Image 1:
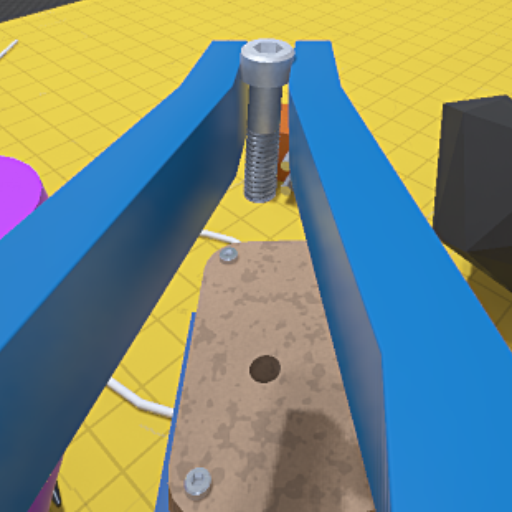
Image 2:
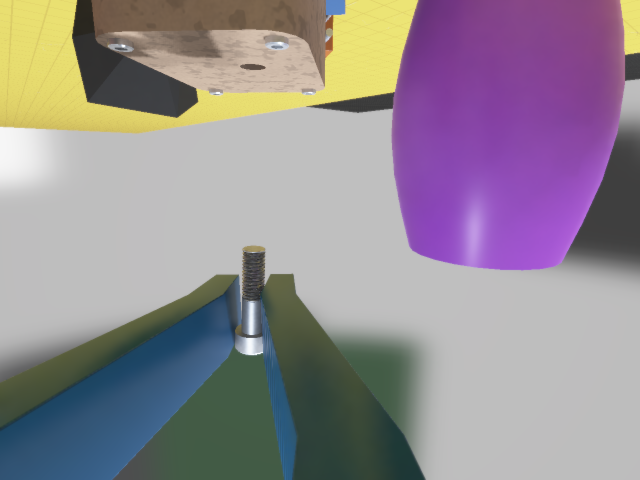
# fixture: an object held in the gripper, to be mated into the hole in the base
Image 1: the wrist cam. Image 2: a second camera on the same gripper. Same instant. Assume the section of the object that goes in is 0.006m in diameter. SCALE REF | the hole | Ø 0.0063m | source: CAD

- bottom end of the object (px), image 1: (259, 193)
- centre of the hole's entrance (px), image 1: (265, 368)
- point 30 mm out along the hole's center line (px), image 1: (265, 238)
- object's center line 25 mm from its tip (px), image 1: (267, 62)
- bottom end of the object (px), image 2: (254, 248)
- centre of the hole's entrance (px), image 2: (252, 67)
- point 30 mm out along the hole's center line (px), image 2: (255, 189)
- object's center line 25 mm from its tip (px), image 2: (252, 337)
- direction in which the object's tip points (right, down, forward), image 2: [0.06, -0.97, -0.24]
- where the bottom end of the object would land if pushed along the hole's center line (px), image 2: (248, 60)
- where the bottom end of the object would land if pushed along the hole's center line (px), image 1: (259, 399)
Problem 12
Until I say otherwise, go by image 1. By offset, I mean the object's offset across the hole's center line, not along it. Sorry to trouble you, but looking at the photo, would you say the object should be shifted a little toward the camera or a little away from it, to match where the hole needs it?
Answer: away
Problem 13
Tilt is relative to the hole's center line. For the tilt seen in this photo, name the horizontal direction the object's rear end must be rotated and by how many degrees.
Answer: Left, 3°
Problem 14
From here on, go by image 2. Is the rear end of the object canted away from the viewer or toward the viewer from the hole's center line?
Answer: away
